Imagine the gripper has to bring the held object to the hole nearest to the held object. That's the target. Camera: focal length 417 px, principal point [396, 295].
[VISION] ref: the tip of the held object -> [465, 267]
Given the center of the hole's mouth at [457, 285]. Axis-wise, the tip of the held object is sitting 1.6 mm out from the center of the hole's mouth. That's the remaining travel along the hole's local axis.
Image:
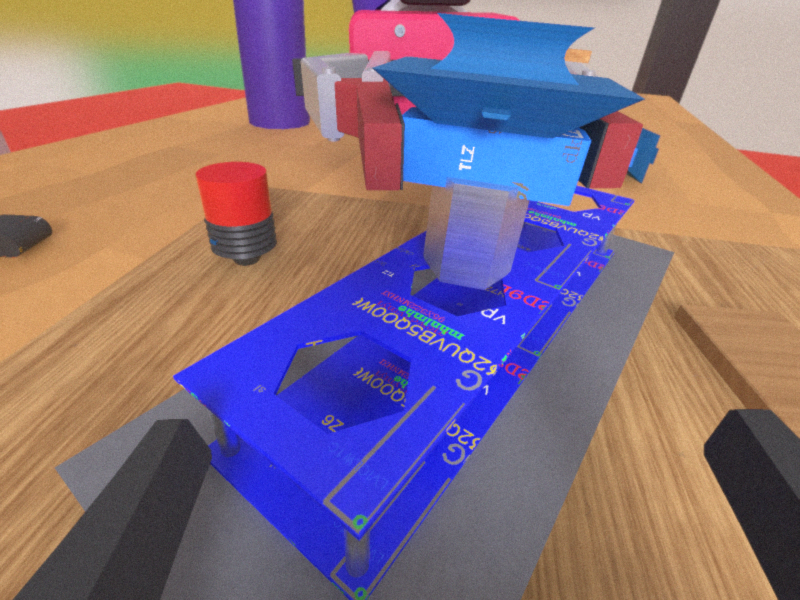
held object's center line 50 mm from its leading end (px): [498, 101]
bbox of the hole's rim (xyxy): [410, 260, 505, 315]
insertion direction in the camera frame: [-0.05, 0.82, 0.56]
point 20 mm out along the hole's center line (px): [466, 226]
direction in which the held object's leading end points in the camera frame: [-0.08, 0.82, 0.56]
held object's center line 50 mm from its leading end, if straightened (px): [492, 101]
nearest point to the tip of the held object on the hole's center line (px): [458, 280]

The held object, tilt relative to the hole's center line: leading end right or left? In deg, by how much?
left, 2°

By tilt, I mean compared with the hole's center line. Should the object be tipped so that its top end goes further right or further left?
left

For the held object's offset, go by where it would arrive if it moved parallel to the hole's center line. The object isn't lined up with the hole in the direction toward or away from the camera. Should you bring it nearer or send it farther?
Nearer

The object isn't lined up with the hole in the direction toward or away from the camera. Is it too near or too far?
Too far

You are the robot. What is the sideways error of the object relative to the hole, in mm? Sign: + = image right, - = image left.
+1.5 mm

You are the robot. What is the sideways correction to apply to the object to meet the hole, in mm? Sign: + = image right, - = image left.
-1.5 mm
